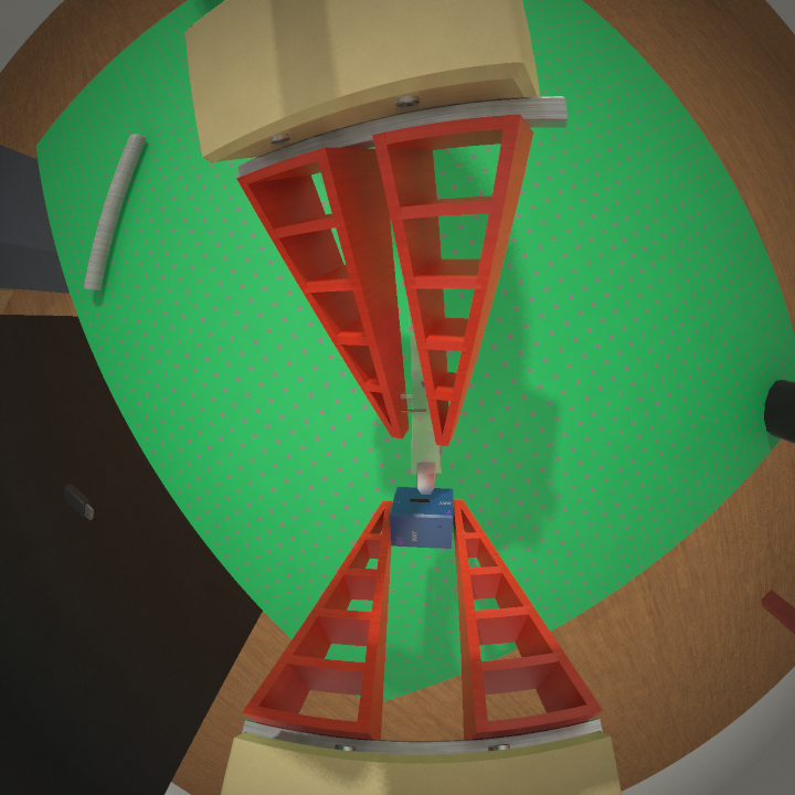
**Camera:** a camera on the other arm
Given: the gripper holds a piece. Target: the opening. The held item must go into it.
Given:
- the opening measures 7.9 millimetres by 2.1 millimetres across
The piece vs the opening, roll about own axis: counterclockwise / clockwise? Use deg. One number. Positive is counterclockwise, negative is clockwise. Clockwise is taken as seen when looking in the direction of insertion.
8
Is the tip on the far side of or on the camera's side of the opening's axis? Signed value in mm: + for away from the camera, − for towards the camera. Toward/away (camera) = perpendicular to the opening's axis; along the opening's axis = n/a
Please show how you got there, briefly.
Tip at (425, 494), opening at (419, 500)
Gap along the axis ≈ 3.7 mm
Pushed straight in, it lands at (425, 502)
Its miss has a component of 1.5 px towards the camera
Scale that way ≈ 1.37 px/mm
Offset = 1.5 / 1.37 = 1.1 mm
Final answer: -1.1
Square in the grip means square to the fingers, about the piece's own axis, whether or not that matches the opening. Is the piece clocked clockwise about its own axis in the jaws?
No
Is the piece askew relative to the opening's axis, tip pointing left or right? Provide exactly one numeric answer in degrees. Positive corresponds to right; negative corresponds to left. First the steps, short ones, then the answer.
Tip at (425, 494)
30 mm back along its center line: (426, 422)
If it were straight, that would be at (426, 422)
The difference has a component of 0.1 px left
At about 2.8 px/mm, that's 0.1 / 2.8 = 0.0 mm
Its back end leans asin(0.0 / 30) = 0° that way
Final answer: 0
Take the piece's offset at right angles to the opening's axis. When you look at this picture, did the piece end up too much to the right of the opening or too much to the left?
right
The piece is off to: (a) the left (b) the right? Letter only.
b
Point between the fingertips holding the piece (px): (422, 436)
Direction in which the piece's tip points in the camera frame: [0.02, 0.95, 0.30]
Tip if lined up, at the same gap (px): (419, 492)
